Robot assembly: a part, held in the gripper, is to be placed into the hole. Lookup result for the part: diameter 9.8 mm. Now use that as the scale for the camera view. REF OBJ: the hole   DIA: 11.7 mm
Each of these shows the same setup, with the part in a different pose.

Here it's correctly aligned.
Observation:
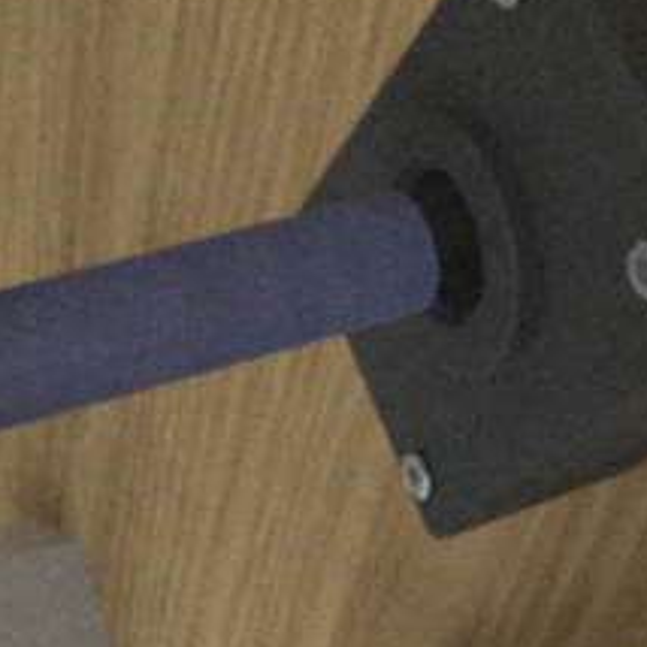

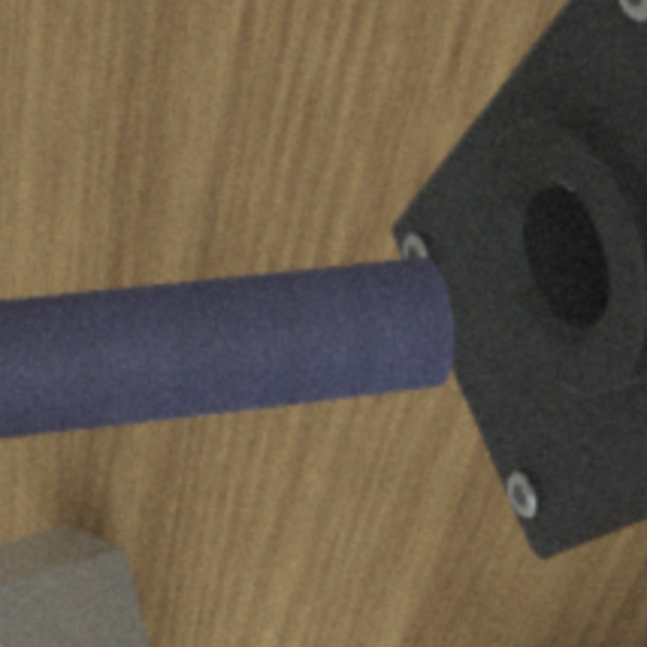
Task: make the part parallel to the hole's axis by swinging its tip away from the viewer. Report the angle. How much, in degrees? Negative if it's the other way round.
9
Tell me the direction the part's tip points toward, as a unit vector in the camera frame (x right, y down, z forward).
[0.96, -0.09, 0.25]
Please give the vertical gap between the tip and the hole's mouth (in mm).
11.5 mm

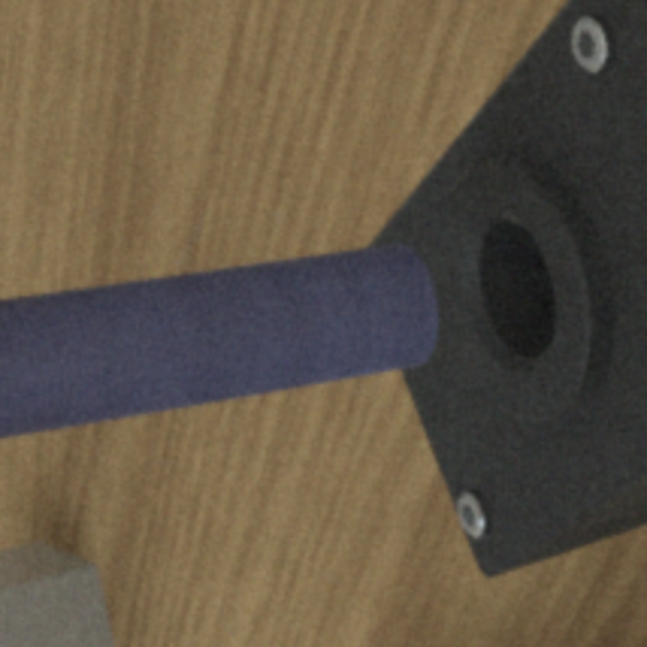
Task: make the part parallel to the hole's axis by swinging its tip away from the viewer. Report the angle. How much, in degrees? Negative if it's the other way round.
-1
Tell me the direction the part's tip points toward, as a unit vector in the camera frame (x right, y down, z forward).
[0.89, -0.11, 0.43]
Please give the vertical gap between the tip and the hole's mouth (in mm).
10.5 mm

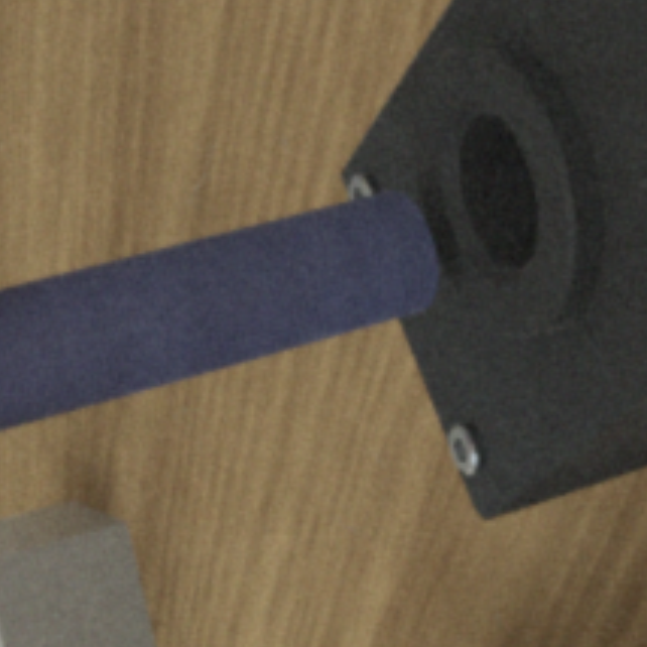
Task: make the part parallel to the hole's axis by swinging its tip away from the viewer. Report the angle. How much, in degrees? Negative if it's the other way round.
-2
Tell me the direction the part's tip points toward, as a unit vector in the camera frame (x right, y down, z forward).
[0.88, -0.22, 0.41]
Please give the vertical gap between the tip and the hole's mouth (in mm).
2.3 mm
